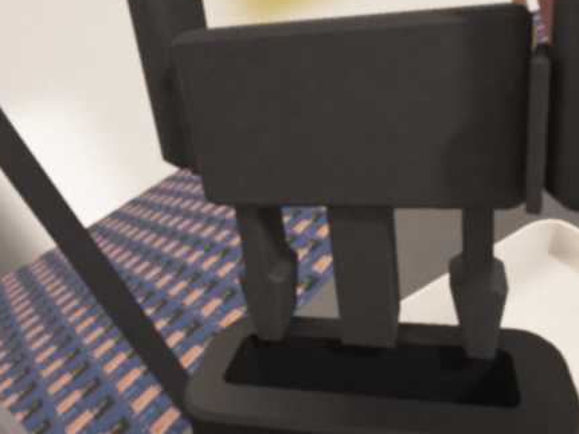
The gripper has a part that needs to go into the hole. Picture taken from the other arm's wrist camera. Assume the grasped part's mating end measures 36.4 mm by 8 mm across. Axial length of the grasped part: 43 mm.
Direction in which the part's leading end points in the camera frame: [0.09, 0.95, 0.29]
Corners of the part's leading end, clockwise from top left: (277, 301), (489, 315), (494, 359), (256, 339)

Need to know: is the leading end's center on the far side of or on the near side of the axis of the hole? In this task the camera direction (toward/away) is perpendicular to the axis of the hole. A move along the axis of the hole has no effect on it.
Far side

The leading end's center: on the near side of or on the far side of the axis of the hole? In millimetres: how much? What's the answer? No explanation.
6.4 mm to the far side

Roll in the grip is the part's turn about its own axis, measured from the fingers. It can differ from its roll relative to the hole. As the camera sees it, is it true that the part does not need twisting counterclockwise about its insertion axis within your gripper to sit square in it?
Yes

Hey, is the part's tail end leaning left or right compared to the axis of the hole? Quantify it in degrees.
0.7° left
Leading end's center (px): (373, 327)
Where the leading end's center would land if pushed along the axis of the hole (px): (373, 329)
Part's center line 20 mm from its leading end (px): (361, 202)
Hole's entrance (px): (366, 366)

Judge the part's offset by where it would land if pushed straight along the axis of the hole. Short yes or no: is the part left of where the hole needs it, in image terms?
No

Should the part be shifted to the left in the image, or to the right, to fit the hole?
It should be shifted to the left.

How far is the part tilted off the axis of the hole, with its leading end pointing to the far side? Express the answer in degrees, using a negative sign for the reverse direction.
-0.2
